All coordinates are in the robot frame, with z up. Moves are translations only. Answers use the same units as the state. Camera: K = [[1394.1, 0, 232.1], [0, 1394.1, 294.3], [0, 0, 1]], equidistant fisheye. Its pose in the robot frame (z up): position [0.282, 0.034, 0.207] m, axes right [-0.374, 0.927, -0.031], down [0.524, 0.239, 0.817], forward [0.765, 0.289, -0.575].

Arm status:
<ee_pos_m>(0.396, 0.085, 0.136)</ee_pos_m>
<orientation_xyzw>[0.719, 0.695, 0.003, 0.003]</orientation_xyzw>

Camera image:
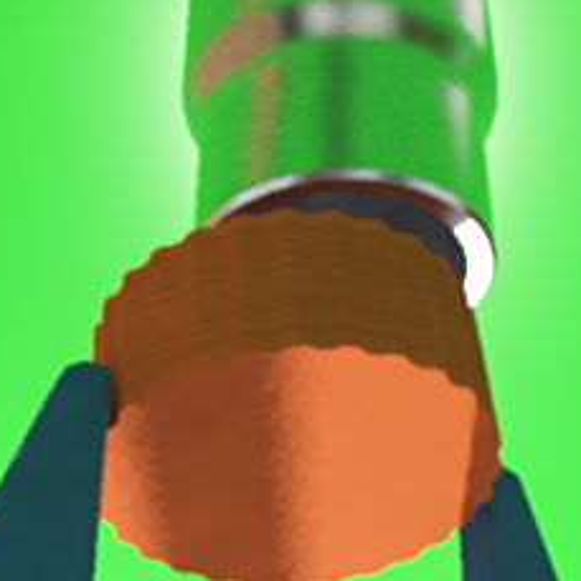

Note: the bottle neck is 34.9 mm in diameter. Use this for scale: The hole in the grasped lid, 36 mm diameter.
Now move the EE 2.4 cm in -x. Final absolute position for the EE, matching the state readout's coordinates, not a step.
(0.372, 0.085, 0.136)
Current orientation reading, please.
[0.719, 0.695, 0.003, 0.003]
